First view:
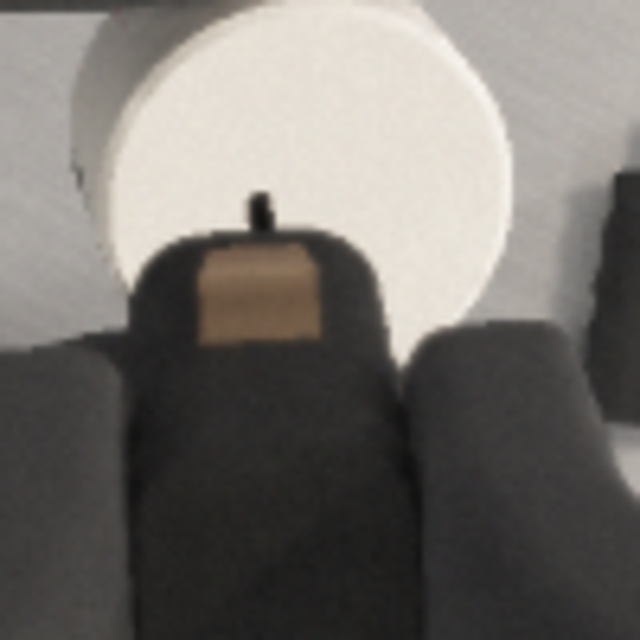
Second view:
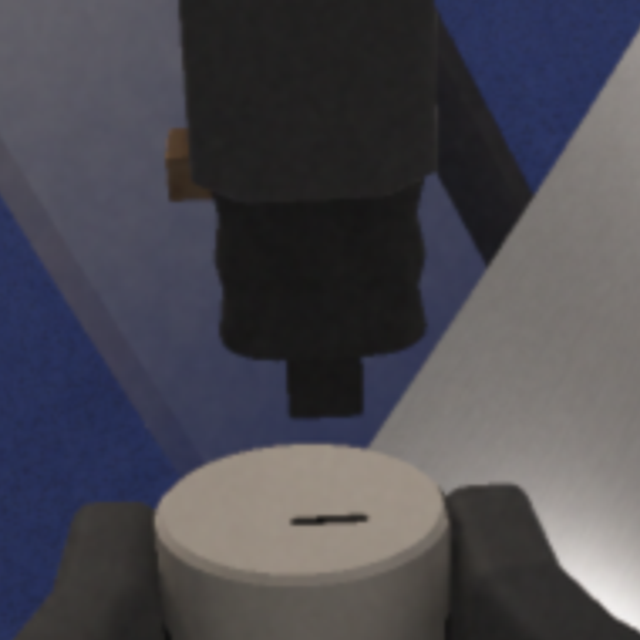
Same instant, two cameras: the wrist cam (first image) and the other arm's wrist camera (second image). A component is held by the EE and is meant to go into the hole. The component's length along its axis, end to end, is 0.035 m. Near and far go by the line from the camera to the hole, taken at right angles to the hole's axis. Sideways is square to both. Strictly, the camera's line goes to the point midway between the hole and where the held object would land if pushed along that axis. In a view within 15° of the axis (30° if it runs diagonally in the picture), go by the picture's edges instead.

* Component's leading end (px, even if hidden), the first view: (253, 309)
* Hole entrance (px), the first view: (262, 243)
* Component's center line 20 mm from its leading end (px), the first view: (266, 457)
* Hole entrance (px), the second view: (329, 519)
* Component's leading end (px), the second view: (326, 414)
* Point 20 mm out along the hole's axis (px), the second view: (321, 282)
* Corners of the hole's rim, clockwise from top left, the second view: (290, 517), (368, 513), (369, 522), (290, 526)
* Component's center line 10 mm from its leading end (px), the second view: (321, 297)
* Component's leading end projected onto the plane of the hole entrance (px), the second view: (330, 532)
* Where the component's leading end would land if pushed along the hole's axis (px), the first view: (224, 247)

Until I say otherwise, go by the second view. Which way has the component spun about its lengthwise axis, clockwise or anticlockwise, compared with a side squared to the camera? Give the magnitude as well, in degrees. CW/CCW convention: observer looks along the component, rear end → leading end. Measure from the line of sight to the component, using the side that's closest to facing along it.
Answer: 1.1 deg anticlockwise

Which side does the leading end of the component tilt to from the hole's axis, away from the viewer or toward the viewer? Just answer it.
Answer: Away

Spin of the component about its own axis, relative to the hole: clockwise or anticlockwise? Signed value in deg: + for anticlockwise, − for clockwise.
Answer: -0.8

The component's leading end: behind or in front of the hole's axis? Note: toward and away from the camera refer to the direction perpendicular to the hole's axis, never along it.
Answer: In front

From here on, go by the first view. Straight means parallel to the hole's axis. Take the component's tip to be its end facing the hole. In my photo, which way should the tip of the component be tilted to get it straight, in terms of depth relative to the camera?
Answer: Toward the camera

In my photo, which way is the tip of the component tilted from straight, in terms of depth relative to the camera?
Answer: Away from the camera
